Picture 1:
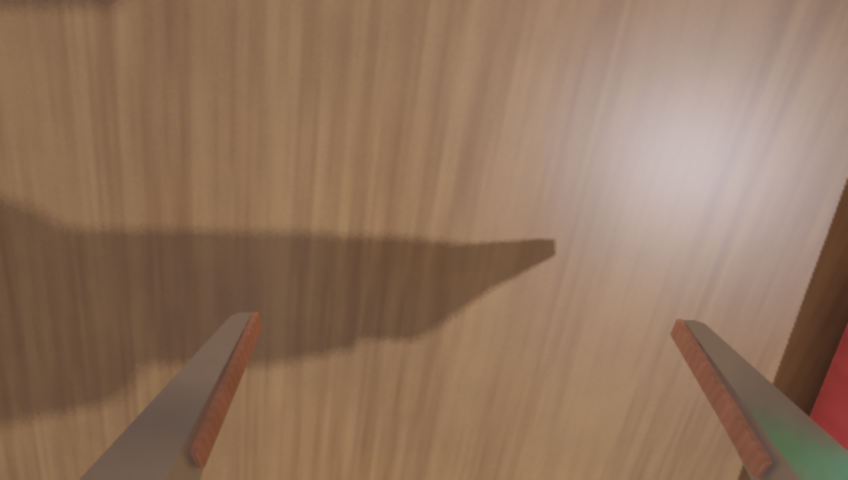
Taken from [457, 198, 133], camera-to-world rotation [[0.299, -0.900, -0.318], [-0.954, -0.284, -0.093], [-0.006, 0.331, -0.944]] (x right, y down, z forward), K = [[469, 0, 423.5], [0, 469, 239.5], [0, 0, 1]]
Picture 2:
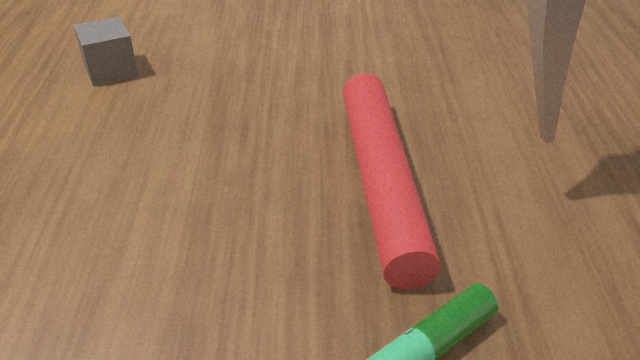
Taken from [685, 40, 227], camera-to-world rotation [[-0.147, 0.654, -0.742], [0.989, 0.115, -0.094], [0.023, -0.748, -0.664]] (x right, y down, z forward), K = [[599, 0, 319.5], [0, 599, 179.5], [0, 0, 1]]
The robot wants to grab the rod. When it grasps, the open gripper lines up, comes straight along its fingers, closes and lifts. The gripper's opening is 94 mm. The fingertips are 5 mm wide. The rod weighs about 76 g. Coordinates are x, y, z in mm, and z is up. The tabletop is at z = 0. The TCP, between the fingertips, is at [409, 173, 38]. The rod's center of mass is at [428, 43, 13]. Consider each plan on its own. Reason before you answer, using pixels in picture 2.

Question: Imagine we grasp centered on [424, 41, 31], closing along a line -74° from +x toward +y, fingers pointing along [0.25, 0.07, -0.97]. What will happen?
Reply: Open fingertips: [296, 141] and [466, 129]
Their height above the table: 31 mm
Way in: clear.
Between the pads: nothing. They close 4 mm short of it.
Answer: The fingers miss it, and close on air.

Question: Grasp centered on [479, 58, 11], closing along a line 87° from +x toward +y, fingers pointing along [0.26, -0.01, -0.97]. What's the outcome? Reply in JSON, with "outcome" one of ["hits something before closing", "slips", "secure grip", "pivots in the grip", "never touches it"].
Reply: Open fingertips: [313, 223] and [504, 254]
Their height above the table: 11 mm
Way in: clear.
The fingers overlap it by 17 mm from their tips.
Width at the pads: 29 mm
Once gripped, the pads press on it about 20° from head-on.
Weight: about 76 g
Center of mass: [383, 165]
The pads can hold that.
Answer: {"outcome": "secure grip"}
